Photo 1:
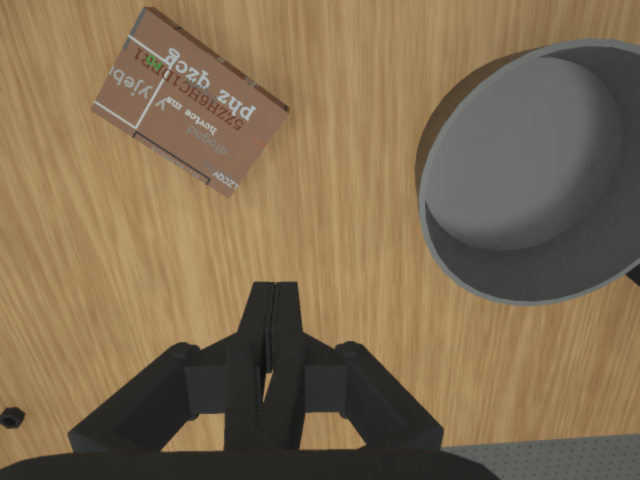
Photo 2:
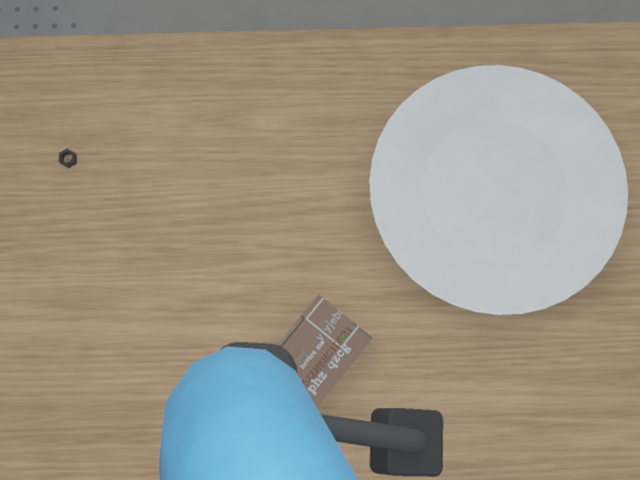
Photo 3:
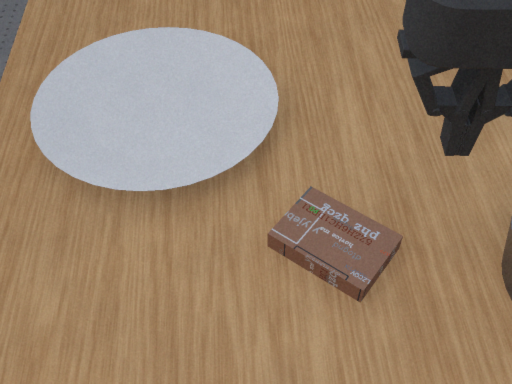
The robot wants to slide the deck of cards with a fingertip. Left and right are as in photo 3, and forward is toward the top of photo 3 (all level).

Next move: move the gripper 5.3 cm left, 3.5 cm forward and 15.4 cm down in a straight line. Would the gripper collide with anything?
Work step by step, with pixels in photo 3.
Path of the gripper's tip: (454, 146) to (337, 245)
Height above the table: 16.0 cm to 0.6 cm
After 15.3 cm, a finger hits the deck of cards at (343, 231).
Answer: Yes.
